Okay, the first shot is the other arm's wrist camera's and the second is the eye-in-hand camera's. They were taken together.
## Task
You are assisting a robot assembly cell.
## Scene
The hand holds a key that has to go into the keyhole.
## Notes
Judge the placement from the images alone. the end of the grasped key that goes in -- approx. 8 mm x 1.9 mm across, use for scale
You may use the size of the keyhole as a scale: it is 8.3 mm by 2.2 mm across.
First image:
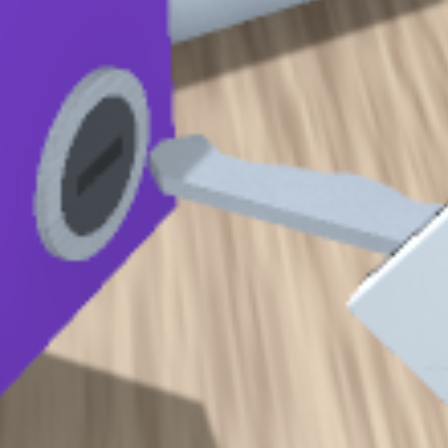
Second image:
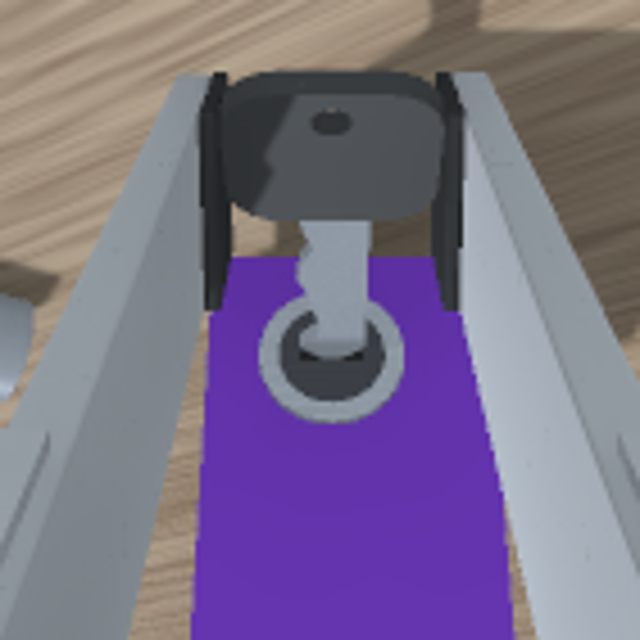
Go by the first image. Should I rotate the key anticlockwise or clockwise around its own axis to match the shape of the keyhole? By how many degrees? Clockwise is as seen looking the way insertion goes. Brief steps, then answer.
Across its leading end, its midline runs from (154, 146) to (155, 163)
Matched to the keyhole, that would run from (154, 146) to (155, 163)
So it's rolled about 0°
Final answer: 0 deg

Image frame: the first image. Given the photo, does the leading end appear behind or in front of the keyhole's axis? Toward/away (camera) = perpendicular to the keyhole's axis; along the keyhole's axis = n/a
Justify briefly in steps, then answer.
The first image: leading end at (155, 155), keyhole at (99, 165)
The second image: leading end at (331, 351), keyhole at (331, 353)
Let g be the gap along the axis, d the offset away from the first image's camera, and s the offset downward in the first image
s ≈ -2.3 mm
In the first image it looks 4.9 mm out along the axis: 0.89 g + 0.46 d = 4.9
In the second image it looks 0.0 mm across the axis (right is positive): -0.79 d + 0.62 s = 0.0
Solving: g = 6.4 mm, d = -1.8 mm
Final answer: in front

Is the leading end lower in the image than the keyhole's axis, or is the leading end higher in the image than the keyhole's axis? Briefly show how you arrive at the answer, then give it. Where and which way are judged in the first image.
Leading end at (155, 155), keyhole at (99, 165)
Gap along the axis ≈ 6.4 mm
Pushed straight in, it lands at (97, 139)
Its miss has a component of 24.3 px toward the top of the picture
Scale that way ≈ 10.43 px/mm
Offset = 24.3 / 10.43 = 2.3 mm
Final answer: higher
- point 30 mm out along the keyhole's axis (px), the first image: (379, 242)
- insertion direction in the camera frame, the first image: [-0.91, -0.17, 0.39]
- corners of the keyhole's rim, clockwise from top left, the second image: (299, 345), (363, 346), (363, 361), (299, 360)
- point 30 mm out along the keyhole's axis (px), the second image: (331, 231)
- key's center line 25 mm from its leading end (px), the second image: (331, 247)
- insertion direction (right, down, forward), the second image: [0.02, 0.56, 0.83]
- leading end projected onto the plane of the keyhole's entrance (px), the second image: (331, 374)
